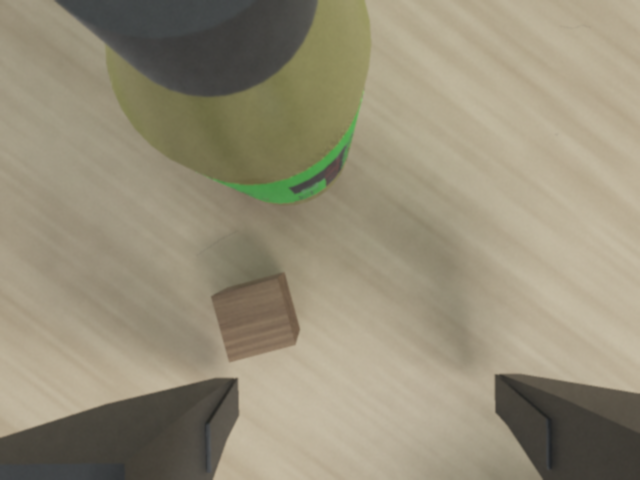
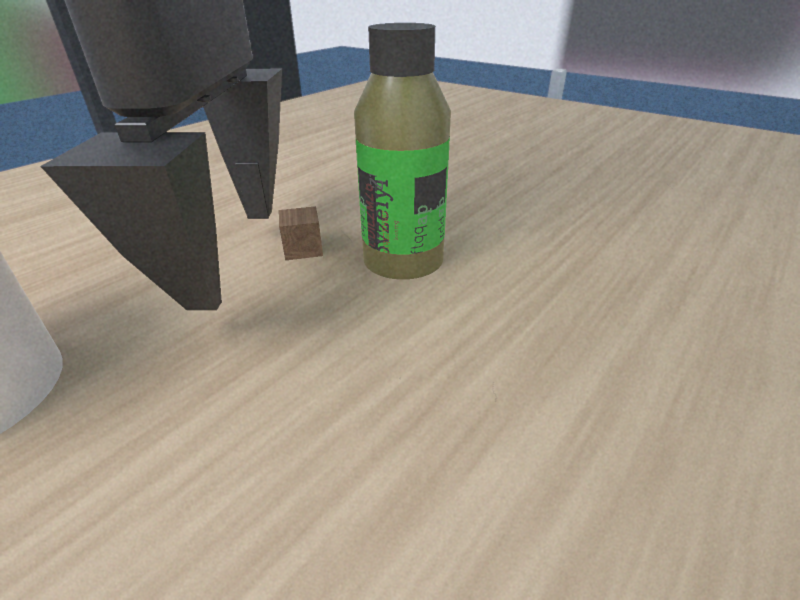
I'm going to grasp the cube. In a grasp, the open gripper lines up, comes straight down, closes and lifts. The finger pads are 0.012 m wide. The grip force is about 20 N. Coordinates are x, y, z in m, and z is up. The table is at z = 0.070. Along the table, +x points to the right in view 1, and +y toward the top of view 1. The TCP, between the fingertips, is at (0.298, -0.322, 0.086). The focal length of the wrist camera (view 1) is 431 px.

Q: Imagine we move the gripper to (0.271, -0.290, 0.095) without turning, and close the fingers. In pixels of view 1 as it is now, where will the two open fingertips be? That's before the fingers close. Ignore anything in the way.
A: (141, 297) and (412, 291)

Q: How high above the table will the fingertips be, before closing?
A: 0.025 m

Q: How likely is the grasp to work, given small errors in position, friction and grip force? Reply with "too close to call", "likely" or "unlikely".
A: unlikely

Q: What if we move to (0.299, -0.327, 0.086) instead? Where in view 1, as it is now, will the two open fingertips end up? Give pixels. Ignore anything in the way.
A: (243, 412) and (498, 409)

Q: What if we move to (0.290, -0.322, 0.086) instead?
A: (214, 396) and (468, 392)

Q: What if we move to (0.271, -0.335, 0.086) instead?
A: (155, 434) and (407, 431)
